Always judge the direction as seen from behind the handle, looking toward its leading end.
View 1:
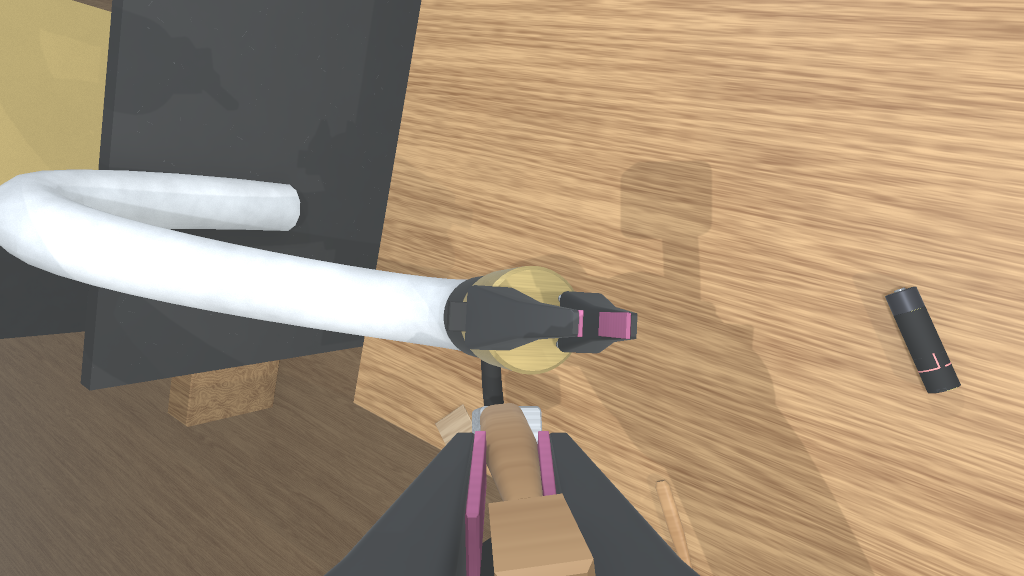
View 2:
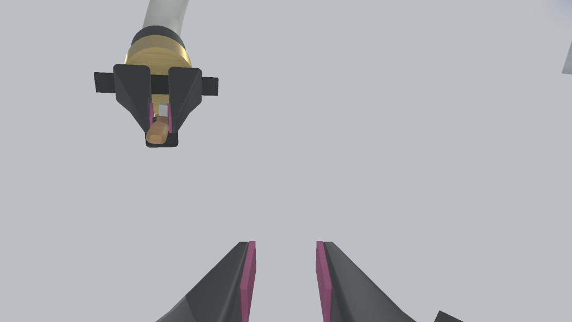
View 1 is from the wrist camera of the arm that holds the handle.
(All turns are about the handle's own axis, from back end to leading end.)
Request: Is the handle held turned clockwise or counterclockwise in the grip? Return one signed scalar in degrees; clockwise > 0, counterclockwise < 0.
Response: -6
